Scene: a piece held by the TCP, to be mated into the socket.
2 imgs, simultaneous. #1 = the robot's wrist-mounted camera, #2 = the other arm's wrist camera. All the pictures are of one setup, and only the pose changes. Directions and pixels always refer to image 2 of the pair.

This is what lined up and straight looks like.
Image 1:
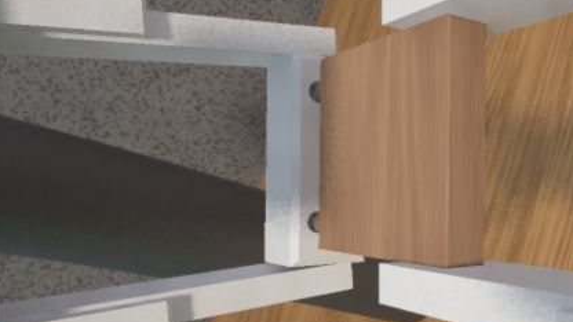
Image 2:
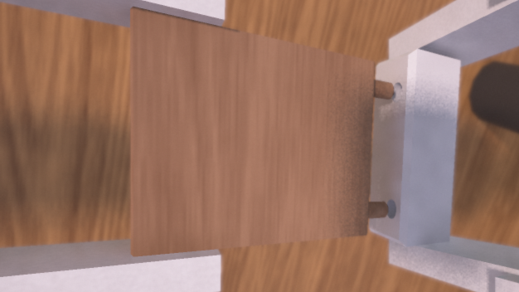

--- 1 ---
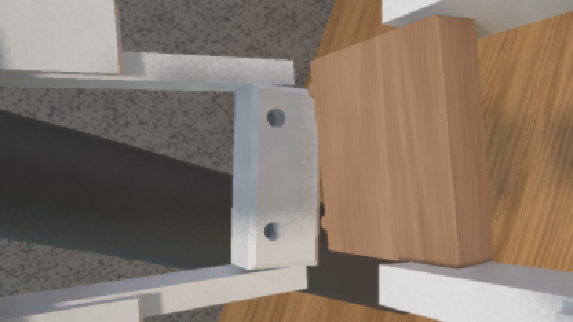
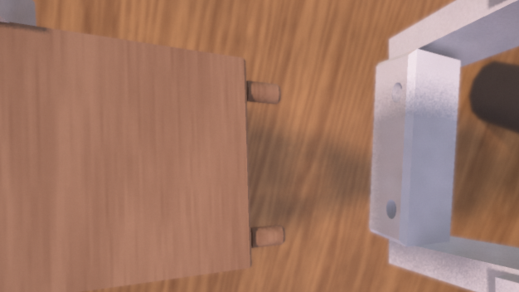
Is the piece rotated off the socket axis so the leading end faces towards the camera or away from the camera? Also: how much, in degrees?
towards, 2 degrees

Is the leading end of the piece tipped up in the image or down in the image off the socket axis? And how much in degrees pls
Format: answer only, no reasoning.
up, 2 degrees

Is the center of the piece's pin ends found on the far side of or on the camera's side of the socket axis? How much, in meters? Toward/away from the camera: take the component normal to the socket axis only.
far side, 0.0004 m

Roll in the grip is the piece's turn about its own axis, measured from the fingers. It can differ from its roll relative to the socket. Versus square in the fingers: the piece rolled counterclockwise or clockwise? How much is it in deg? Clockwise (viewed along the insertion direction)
counterclockwise, 7 degrees

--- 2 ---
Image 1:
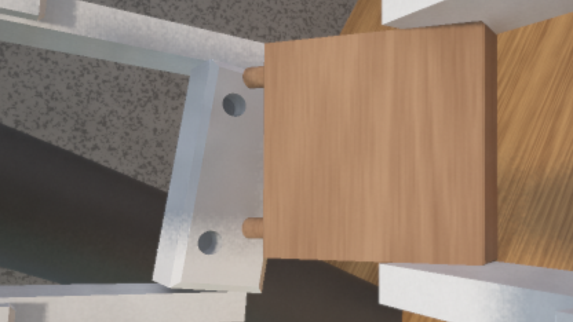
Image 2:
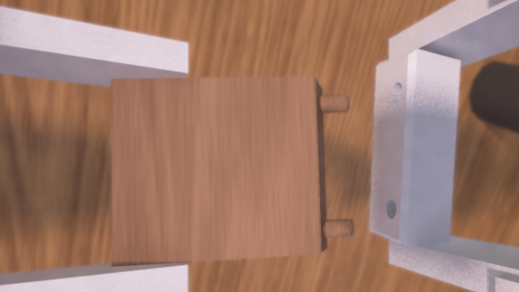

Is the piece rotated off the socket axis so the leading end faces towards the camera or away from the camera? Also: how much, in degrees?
towards, 30 degrees

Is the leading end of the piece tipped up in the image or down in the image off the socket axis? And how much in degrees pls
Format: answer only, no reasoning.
up, 5 degrees

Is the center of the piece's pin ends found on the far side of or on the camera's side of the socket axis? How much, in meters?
far side, 0.0004 m

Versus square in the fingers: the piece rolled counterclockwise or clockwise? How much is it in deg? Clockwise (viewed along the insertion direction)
0 degrees

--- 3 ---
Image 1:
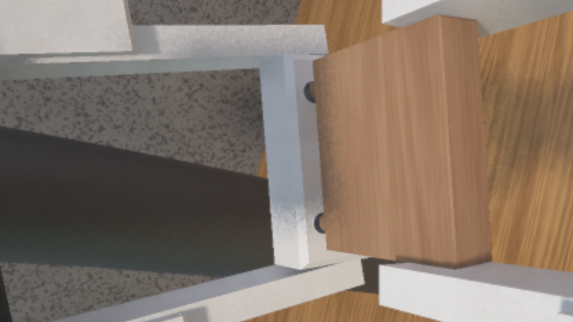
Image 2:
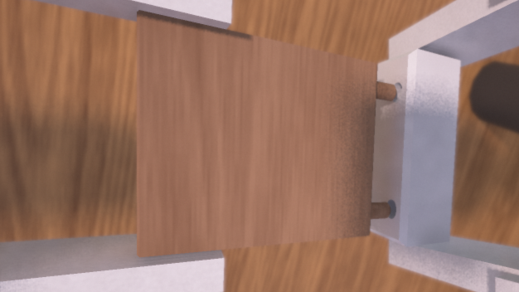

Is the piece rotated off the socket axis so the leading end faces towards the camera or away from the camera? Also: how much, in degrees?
0 degrees

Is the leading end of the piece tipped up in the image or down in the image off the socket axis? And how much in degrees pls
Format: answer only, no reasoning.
0 degrees

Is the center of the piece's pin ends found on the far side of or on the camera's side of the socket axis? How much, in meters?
far side, 0.0002 m

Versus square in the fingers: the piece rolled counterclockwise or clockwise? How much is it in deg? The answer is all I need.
counterclockwise, 5 degrees

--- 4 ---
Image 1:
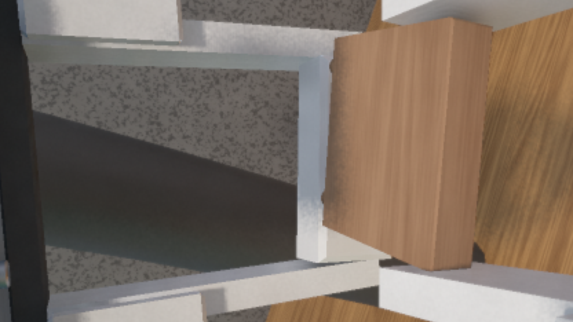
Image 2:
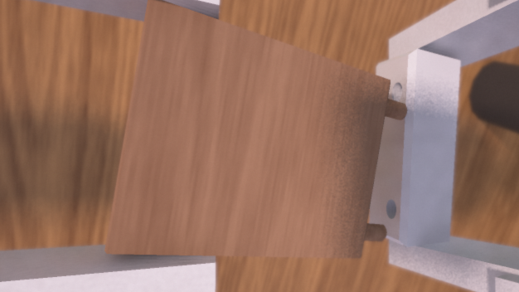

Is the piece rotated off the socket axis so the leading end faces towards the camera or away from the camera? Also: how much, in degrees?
towards, 1 degree

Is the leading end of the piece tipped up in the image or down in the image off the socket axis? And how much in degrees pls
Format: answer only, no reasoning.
down, 8 degrees

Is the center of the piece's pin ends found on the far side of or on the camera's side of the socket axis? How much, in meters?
camera's side, 0.0044 m

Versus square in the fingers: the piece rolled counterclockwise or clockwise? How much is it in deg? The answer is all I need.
0 degrees

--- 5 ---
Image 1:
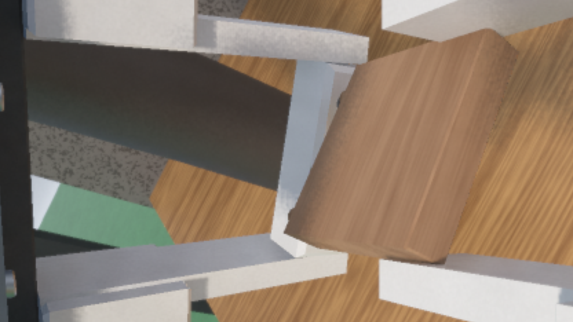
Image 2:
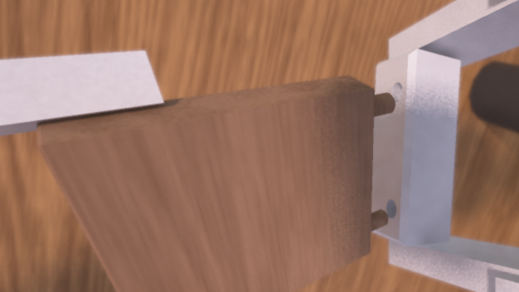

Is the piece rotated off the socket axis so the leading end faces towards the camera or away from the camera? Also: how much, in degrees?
away, 4 degrees

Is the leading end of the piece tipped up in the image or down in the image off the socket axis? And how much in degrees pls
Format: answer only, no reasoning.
up, 17 degrees

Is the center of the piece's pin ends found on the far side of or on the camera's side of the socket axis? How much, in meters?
camera's side, 0.0086 m

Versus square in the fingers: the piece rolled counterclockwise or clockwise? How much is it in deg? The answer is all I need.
clockwise, 24 degrees
